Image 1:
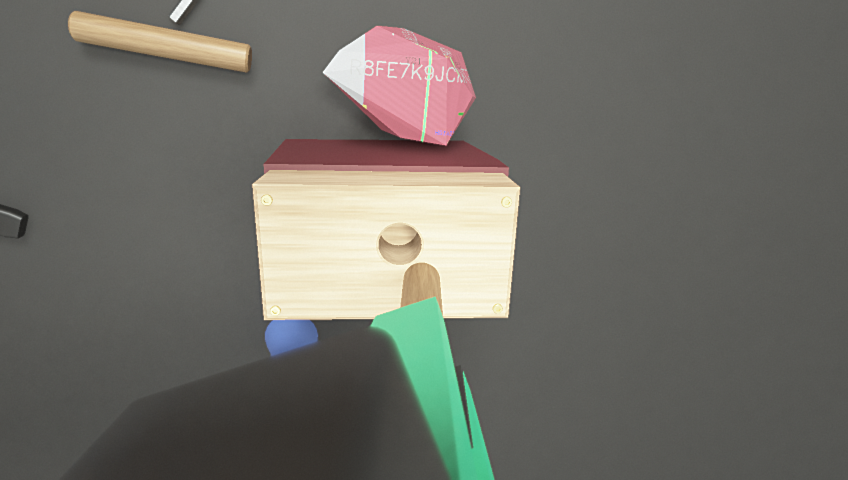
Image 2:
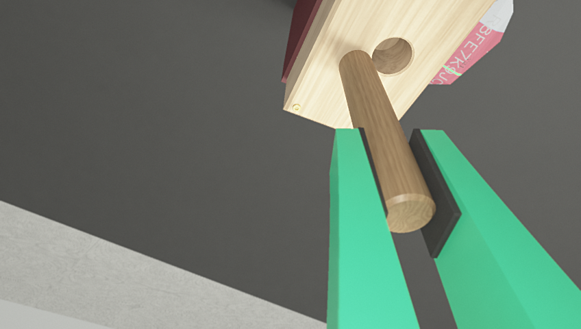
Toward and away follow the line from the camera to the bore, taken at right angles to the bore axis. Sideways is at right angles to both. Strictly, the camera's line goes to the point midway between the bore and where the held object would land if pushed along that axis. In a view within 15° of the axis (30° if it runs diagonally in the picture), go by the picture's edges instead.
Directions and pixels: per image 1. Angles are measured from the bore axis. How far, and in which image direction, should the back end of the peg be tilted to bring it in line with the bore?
4° to the right
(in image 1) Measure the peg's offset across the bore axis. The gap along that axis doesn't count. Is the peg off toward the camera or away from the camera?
away from the camera
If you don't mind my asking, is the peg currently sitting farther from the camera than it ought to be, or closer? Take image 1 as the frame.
farther
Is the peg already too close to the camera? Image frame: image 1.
No
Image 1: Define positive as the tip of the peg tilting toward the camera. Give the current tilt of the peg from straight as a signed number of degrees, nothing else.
-3
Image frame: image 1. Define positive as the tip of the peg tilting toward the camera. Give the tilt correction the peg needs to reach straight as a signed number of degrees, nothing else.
3
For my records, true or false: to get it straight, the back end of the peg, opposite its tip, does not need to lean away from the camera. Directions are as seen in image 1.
False
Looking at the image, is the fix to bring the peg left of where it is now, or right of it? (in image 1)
The fix is to bring it left.
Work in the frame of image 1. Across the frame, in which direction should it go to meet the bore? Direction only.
left
